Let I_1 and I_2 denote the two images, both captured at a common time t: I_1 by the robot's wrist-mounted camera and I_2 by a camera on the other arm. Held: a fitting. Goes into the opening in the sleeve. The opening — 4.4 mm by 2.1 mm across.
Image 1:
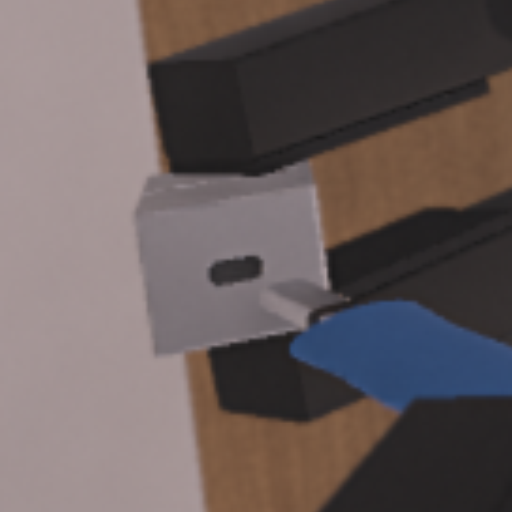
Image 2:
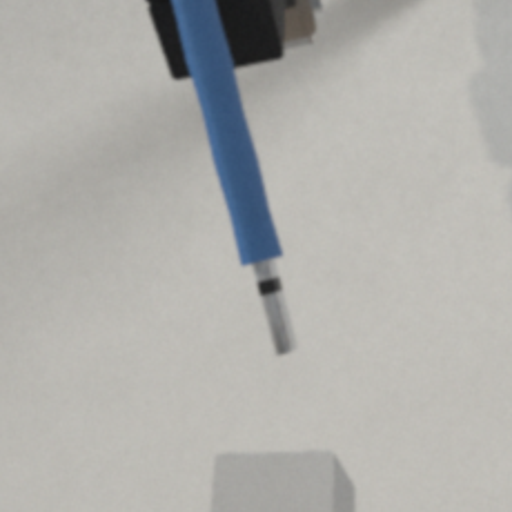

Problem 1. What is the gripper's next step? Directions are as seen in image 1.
Tilt the fitting's tail end 30° to the left and 8° toward the top of the picture, pivoting on its tip. Roll it 6° anticlockwise, as seen from its tail end. Move the fitting 3.6 mm to the left and 0.5 mm toward the bottom of the picture. Then slide it straight in.
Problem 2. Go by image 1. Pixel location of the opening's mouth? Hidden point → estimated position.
[235, 270]
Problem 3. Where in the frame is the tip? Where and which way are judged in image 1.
[282, 292]
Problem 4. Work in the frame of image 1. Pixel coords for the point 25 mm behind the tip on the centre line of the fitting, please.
[475, 388]
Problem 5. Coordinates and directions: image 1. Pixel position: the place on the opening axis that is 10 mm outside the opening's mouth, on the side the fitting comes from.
[235, 295]
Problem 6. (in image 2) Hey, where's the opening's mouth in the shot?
[289, 468]
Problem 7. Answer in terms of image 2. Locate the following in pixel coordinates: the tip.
[287, 351]
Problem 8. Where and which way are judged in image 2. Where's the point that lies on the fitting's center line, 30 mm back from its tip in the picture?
[217, 89]
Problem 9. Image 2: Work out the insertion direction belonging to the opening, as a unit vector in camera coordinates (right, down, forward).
[0.00, 0.92, -0.40]
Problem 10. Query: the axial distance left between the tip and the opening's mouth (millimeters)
12.5 mm
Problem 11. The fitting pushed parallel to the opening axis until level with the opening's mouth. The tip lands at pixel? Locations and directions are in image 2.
[282, 460]
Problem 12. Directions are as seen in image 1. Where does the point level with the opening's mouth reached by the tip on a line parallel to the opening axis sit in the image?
[279, 262]
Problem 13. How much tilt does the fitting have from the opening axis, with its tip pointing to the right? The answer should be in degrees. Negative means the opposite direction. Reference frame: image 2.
17
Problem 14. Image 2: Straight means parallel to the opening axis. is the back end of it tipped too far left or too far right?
left
